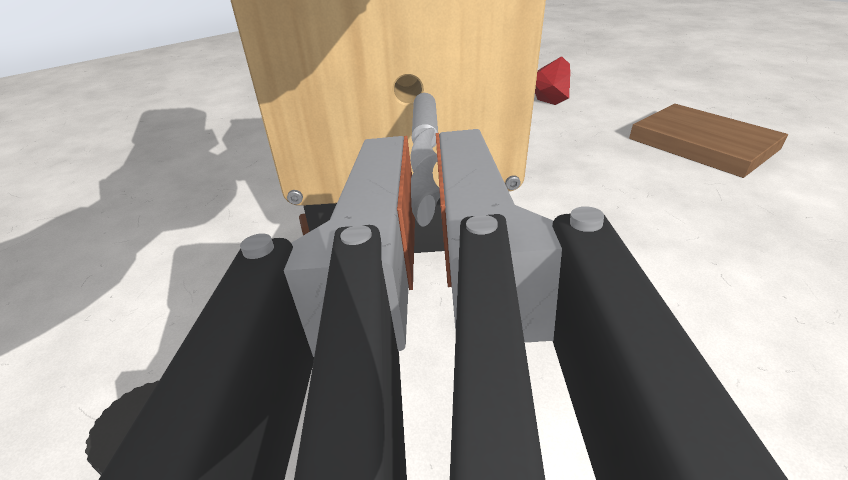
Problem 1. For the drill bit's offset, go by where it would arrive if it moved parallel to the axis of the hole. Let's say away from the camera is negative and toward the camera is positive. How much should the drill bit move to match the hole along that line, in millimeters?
+3.6 mm
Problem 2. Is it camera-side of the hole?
No.
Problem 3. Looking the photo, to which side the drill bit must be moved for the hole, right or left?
Left
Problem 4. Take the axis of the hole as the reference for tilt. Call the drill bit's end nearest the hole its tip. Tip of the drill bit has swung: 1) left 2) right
2
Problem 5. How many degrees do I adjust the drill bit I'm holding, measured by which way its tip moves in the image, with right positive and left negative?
-3°
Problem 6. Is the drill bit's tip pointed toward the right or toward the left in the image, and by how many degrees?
Toward the right, 3°
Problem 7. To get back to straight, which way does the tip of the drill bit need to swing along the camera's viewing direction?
Toward the camera
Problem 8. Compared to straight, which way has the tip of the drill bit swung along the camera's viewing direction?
Away from the camera
